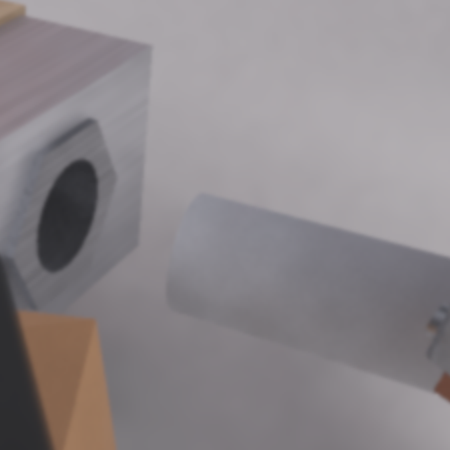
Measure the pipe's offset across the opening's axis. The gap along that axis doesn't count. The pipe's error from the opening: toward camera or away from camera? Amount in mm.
Toward camera, 1 mm.
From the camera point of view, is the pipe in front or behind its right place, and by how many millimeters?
In front, 1 mm
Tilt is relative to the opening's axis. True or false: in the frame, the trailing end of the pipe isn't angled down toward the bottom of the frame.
True
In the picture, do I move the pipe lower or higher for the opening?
Move it lower in the picture.
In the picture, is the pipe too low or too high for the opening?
It's too high in the picture.
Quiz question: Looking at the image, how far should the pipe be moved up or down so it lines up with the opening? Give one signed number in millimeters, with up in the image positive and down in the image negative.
-1 mm
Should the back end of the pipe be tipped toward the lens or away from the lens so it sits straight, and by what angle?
Toward the lens, 5°
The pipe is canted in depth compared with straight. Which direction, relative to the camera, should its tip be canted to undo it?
Away from the camera
